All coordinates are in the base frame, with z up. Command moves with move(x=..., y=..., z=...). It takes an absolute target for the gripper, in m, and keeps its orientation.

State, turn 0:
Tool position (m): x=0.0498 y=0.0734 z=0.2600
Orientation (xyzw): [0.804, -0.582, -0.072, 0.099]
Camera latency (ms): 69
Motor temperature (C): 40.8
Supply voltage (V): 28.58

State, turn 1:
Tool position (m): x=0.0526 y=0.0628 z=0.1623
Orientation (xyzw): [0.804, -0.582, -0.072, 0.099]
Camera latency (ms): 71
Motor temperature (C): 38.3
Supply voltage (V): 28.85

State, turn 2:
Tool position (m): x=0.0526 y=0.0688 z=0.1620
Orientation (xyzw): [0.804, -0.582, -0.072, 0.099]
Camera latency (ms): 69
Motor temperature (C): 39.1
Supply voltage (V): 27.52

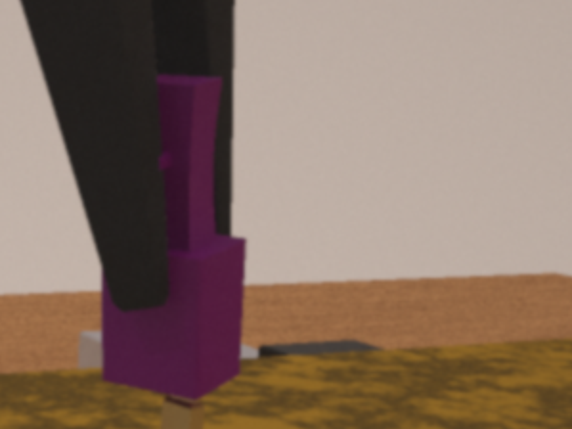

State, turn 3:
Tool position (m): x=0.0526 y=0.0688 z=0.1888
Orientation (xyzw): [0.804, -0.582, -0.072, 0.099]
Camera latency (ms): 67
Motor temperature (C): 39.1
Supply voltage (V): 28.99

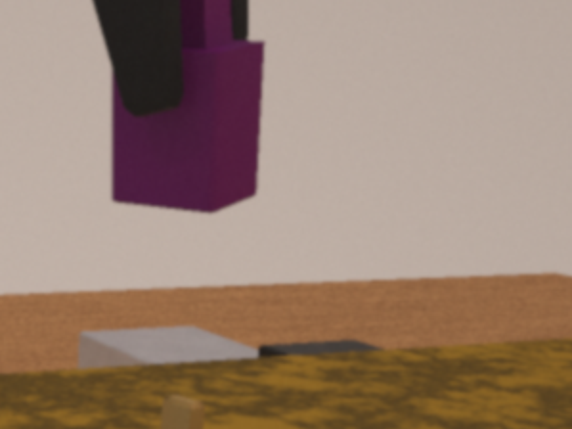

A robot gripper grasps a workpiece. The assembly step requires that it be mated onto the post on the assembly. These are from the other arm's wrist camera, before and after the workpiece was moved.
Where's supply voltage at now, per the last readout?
28.99 V
